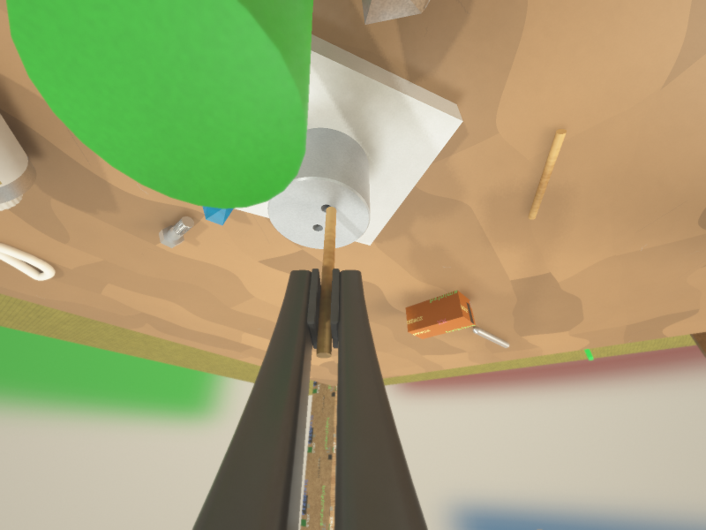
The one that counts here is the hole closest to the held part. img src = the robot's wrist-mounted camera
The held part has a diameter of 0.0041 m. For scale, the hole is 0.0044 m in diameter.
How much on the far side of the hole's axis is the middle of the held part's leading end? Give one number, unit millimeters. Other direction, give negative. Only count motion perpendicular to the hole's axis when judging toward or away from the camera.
-0.7
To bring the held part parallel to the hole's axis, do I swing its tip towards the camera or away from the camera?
Towards
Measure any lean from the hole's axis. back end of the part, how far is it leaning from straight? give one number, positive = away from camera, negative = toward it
-4.3°
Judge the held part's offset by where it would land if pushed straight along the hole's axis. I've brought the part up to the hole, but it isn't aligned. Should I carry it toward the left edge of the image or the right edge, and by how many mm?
The left edge, 1.9 mm
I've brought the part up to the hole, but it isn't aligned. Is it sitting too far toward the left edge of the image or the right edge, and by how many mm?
The right edge, 1.9 mm
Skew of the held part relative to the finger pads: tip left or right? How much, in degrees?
0.0°
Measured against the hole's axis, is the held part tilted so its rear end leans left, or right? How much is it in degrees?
1.2° right
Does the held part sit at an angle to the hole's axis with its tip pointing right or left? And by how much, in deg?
1.2° left
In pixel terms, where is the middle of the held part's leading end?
[331, 210]
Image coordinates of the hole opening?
[326, 208]
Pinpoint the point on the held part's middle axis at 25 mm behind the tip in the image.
[328, 259]
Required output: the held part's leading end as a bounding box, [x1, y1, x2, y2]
[326, 206, 336, 214]
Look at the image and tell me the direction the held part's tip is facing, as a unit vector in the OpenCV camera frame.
[-0.01, -0.78, 0.62]
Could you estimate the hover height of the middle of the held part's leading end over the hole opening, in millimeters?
1.4
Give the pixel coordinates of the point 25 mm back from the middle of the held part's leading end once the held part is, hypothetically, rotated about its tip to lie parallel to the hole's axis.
[326, 262]
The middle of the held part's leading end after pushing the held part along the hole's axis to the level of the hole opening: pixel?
[331, 208]
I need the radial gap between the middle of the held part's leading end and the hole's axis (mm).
2.0
